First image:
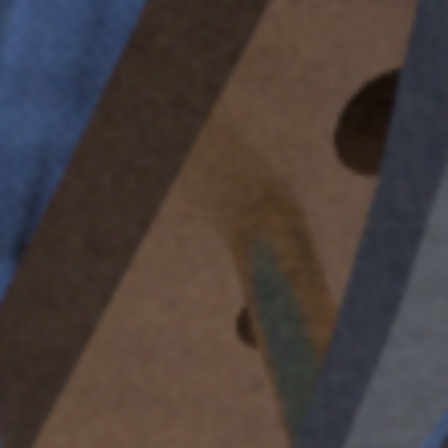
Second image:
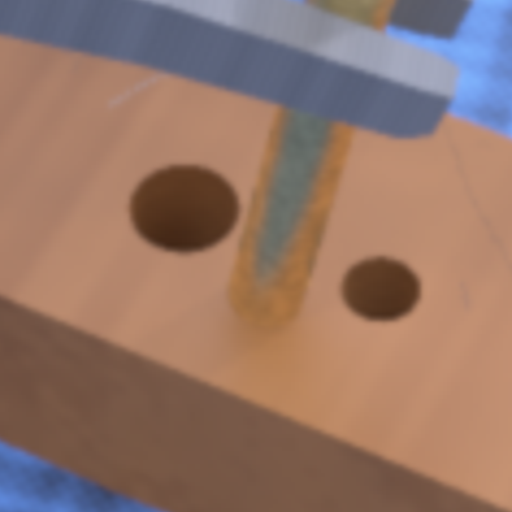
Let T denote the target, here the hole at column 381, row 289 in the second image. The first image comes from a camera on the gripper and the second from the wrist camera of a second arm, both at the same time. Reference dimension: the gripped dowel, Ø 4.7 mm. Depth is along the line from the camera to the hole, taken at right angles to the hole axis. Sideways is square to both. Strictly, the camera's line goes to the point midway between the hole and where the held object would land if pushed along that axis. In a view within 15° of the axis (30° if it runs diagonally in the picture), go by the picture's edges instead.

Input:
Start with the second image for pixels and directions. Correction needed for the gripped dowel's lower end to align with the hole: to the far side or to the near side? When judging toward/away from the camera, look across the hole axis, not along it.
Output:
Far side

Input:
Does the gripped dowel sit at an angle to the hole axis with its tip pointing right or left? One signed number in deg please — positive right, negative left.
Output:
-10

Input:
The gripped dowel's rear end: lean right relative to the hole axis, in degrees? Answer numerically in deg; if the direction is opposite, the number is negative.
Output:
+10
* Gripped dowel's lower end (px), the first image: (265, 226)
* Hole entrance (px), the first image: (275, 317)
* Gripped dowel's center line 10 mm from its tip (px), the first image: (301, 342)
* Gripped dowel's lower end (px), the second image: (264, 299)
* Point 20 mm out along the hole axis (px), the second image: (392, 77)
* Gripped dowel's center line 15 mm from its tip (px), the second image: (308, 143)
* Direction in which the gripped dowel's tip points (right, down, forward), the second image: [-0.17, 0.51, 0.84]
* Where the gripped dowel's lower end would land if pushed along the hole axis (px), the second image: (264, 303)
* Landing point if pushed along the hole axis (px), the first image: (264, 221)
